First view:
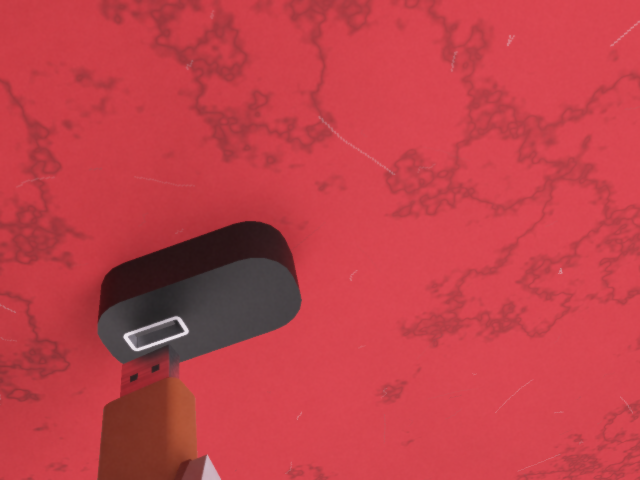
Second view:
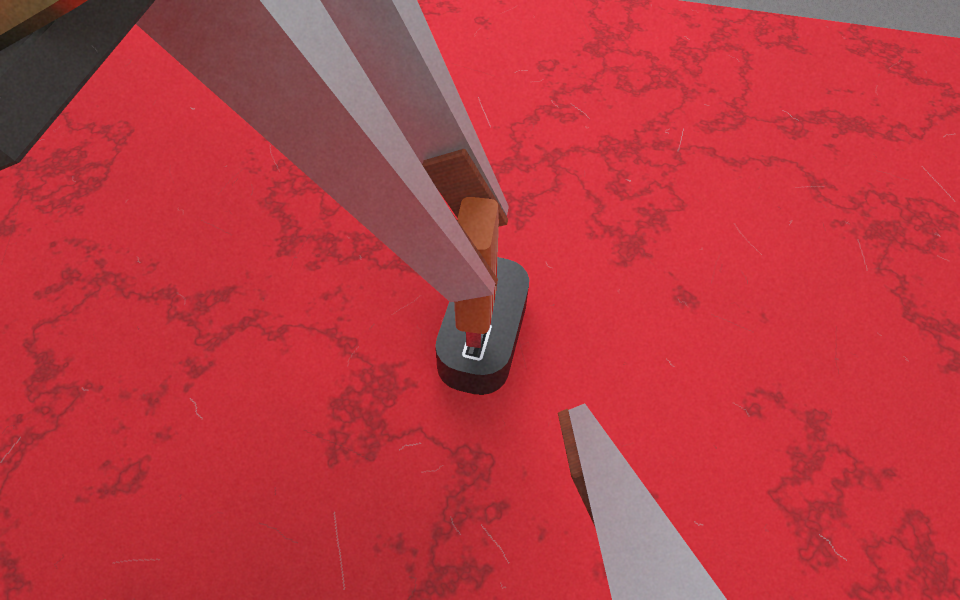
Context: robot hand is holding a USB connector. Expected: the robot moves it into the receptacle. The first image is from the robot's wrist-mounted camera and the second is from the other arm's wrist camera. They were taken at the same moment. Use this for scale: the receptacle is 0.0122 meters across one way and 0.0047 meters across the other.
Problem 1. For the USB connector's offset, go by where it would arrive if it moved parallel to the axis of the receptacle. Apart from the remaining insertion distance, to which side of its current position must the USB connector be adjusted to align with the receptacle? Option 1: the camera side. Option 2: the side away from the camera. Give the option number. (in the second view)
2
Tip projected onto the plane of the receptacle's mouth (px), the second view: (476, 343)
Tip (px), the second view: (476, 330)
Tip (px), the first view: (150, 359)
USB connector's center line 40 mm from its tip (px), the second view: (475, 243)
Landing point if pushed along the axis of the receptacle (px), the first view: (151, 335)
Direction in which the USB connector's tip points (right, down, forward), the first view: [-0.16, -0.61, 0.78]
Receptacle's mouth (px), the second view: (477, 340)
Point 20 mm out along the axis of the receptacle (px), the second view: (478, 303)
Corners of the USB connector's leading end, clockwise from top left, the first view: (121, 364), (169, 343), (179, 355), (132, 375)
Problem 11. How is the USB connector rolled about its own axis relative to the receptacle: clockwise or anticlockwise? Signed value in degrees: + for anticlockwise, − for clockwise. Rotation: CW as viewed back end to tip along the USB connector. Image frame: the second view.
5.6
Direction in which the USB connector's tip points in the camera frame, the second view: [0.00, 0.59, 0.81]
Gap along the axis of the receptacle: 7.3 mm
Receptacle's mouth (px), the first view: (156, 333)
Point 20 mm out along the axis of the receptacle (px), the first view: (155, 403)
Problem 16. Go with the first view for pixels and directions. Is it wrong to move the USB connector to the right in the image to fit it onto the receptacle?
No
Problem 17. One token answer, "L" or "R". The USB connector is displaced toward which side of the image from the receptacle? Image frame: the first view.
L
